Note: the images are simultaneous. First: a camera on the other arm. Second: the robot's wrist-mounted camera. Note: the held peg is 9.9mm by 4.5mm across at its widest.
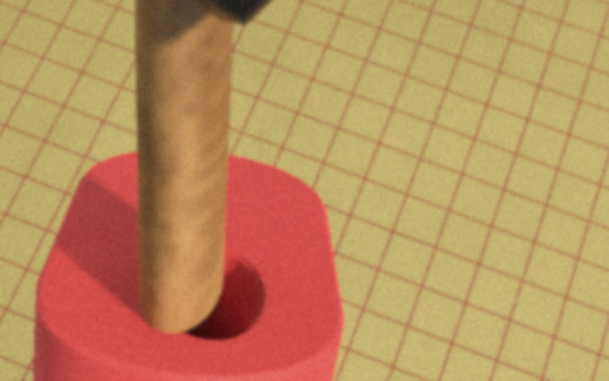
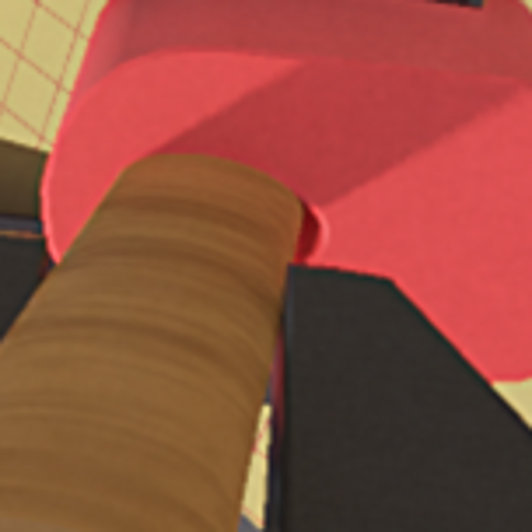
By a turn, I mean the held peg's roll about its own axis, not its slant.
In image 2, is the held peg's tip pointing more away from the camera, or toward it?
Away

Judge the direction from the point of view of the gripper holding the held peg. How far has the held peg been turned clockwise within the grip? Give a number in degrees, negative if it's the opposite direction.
3.9
